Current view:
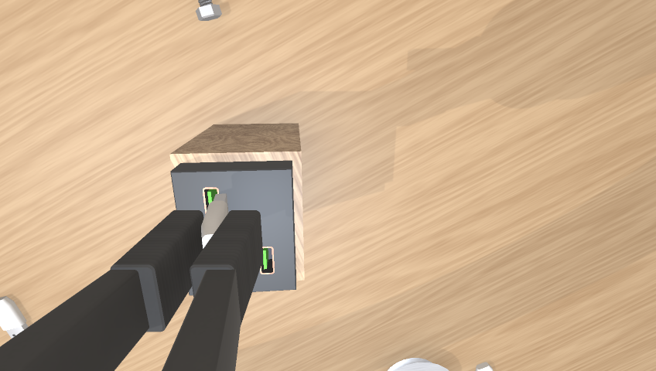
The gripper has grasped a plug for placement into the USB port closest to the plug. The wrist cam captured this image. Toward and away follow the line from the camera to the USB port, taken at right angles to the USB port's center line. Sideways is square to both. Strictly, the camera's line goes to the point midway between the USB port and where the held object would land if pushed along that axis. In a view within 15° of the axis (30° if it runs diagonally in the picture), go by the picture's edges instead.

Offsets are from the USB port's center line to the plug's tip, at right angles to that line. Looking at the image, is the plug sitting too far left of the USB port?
No

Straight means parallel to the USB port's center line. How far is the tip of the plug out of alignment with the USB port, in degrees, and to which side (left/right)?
5 degrees, left

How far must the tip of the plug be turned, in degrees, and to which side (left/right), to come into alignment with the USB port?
5 degrees, right
